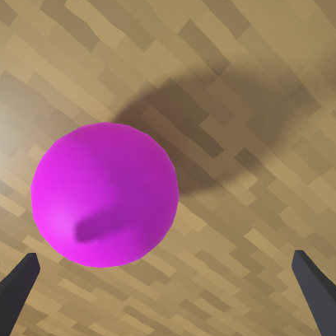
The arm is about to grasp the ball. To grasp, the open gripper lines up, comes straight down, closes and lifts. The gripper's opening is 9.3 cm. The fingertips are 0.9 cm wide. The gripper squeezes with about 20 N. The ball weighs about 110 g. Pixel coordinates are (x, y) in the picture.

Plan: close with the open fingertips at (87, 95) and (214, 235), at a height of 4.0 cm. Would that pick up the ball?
No
